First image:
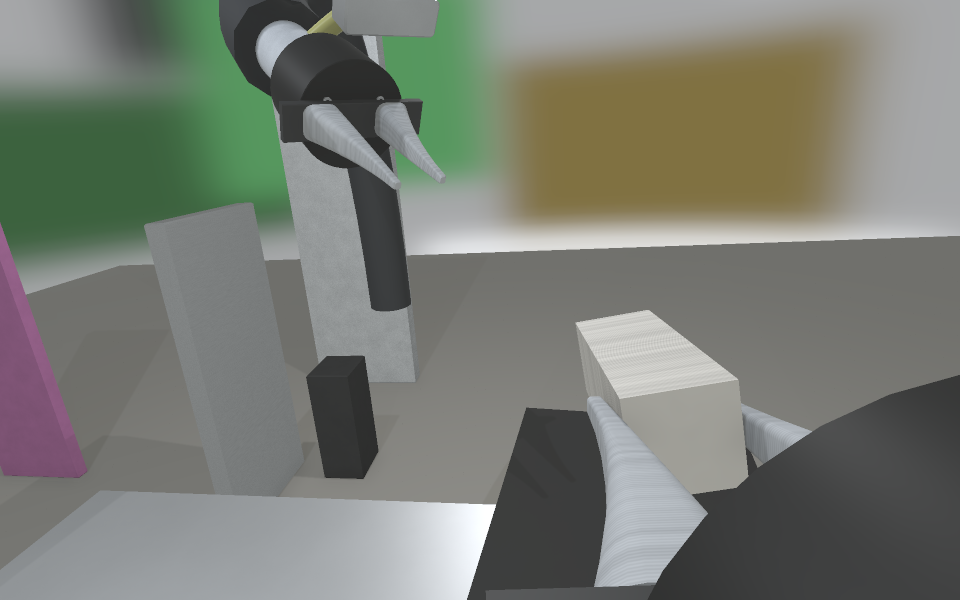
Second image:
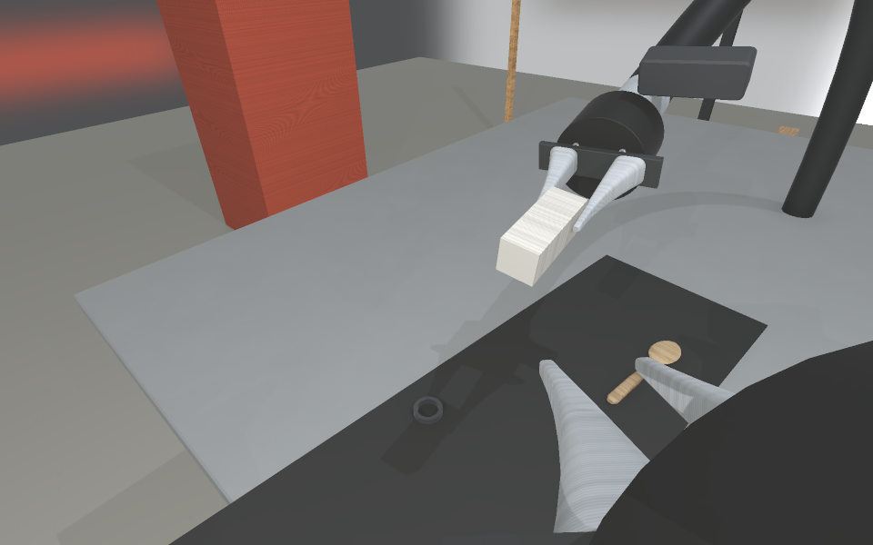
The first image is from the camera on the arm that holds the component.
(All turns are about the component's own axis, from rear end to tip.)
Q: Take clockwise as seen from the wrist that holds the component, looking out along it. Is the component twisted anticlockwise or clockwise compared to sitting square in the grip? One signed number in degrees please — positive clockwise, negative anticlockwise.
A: -9.6
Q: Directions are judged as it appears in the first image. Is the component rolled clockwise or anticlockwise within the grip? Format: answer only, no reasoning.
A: anticlockwise
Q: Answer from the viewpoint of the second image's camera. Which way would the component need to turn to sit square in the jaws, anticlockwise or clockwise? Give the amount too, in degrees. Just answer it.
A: 9.6° anticlockwise
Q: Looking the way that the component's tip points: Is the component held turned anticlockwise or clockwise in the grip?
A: anticlockwise
